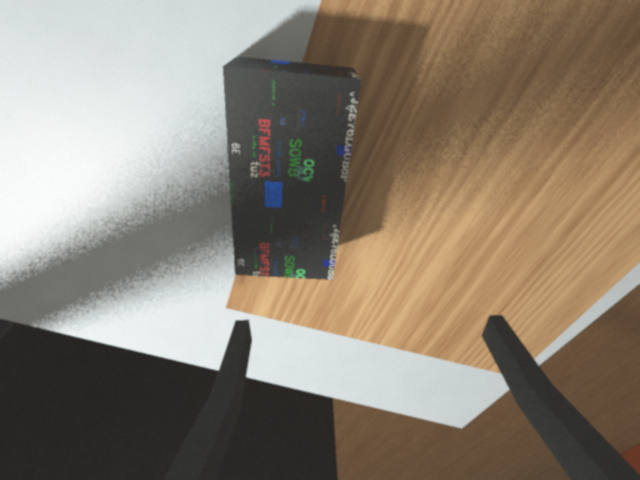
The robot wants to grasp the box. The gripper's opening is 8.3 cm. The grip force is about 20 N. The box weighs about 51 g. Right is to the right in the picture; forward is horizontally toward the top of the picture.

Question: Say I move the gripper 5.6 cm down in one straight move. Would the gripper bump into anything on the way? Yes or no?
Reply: No

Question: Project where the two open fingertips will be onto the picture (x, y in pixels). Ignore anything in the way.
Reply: (266, 241) and (437, 238)

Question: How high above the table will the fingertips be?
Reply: 5.0 cm
